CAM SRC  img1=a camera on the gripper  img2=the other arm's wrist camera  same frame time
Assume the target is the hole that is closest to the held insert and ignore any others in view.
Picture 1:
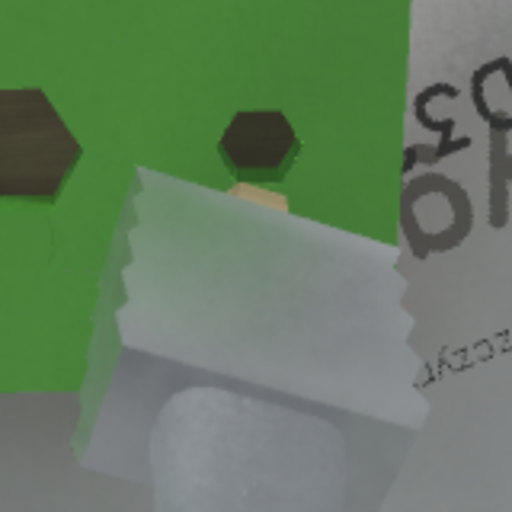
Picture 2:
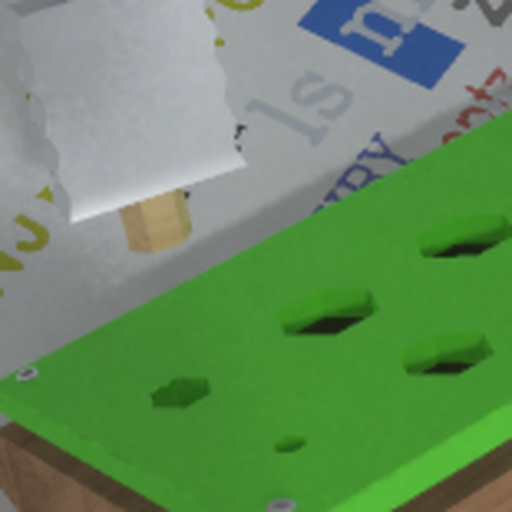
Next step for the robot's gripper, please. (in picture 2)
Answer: Tilt the held insert's rear end 4.4° nearer to the camera, pivoting on its tip. Roll it 19.2° anticlockwise, as seen from its rear end. Shift the held insert 3.0 mm to the left. Then slide it straight in.
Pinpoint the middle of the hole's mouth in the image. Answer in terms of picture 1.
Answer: (259, 148)
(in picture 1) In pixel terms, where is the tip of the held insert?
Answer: (248, 222)
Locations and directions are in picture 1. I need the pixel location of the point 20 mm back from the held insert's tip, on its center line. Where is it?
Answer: (248, 320)
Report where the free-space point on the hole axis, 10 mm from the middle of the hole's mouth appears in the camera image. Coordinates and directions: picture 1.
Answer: (263, 178)
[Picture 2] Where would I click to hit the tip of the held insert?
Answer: (161, 241)
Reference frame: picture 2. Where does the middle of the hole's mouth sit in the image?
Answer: (180, 392)
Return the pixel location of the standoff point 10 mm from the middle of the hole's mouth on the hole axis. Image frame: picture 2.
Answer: (166, 339)
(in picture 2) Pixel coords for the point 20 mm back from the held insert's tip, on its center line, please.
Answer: (131, 119)
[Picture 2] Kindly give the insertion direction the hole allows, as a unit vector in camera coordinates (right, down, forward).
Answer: [0.29, 0.83, 0.47]
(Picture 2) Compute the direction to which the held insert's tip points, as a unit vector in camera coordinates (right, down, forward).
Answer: [0.28, 0.87, 0.40]
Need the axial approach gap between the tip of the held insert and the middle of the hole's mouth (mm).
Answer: 26.7
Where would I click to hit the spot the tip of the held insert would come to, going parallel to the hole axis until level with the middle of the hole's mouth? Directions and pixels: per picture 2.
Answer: (199, 388)
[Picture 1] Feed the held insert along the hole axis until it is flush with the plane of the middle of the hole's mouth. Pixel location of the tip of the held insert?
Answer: (239, 134)
